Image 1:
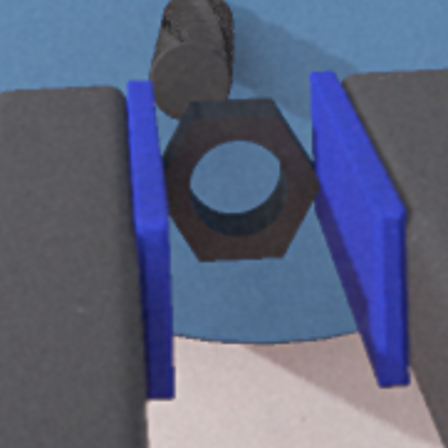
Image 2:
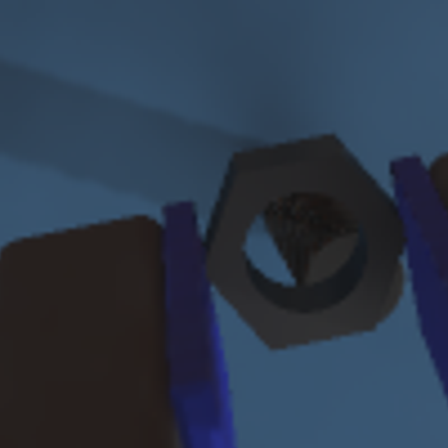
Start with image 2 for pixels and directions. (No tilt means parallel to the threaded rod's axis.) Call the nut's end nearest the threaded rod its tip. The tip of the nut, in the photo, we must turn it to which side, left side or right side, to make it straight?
left

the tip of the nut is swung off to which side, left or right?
right

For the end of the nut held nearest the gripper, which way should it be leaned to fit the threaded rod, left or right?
right

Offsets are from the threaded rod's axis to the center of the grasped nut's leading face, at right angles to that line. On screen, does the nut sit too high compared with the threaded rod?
Yes

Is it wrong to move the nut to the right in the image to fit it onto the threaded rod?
No

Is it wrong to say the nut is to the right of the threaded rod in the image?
Yes
